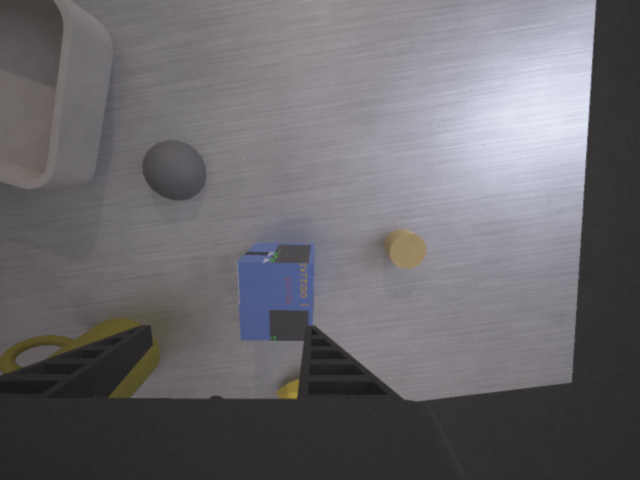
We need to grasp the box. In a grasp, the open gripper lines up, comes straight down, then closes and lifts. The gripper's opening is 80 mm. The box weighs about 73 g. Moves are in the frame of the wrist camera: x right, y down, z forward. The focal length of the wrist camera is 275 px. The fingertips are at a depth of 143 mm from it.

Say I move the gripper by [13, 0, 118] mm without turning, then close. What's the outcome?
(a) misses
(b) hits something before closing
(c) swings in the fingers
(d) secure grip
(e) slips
d

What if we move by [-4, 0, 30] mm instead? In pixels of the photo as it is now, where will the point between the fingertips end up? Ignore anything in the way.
[237, 318]

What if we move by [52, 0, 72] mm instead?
[325, 303]

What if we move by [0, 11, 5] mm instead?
[231, 352]
